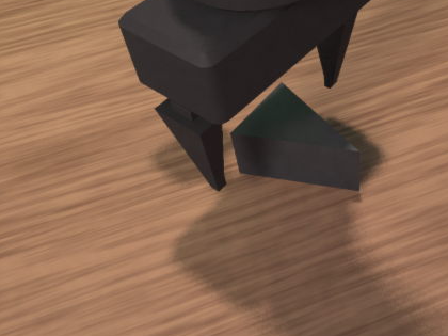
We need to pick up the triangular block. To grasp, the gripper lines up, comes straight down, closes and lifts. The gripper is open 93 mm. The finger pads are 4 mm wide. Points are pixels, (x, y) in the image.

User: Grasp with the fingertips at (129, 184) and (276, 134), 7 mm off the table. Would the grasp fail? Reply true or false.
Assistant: true
